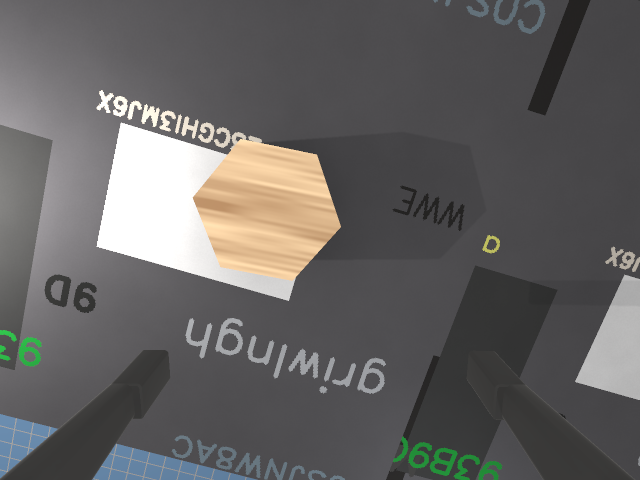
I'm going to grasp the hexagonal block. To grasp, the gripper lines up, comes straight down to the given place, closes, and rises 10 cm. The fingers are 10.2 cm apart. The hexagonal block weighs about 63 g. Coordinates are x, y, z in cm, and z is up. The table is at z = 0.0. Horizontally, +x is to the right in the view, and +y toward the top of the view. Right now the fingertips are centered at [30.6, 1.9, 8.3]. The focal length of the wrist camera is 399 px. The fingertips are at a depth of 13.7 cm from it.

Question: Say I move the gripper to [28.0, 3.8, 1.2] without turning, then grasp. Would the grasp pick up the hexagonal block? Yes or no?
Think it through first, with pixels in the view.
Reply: Open fingertips: [167, 261] and [367, 261]
Their height above the table: 1.2 cm
Way in: clear.
The fingers overlap it by 2.6 cm from their tips.
They only catch its edge, so the first finger pushes it aside.
Answer: No
